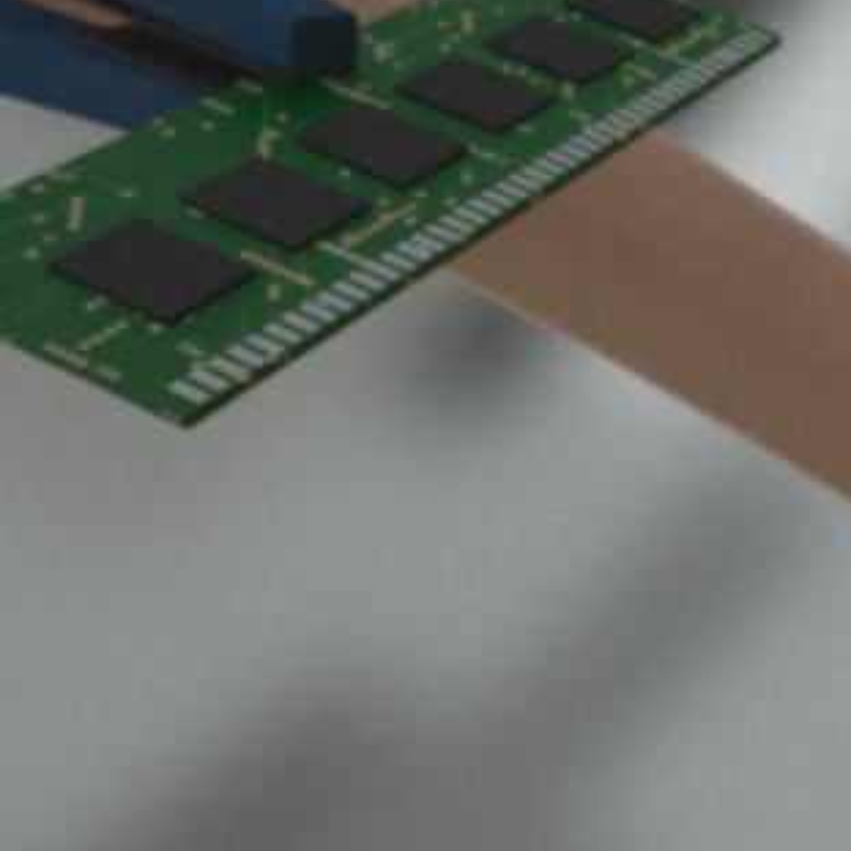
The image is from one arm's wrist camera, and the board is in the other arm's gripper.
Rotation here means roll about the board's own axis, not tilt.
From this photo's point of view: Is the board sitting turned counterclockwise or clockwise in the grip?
Counterclockwise
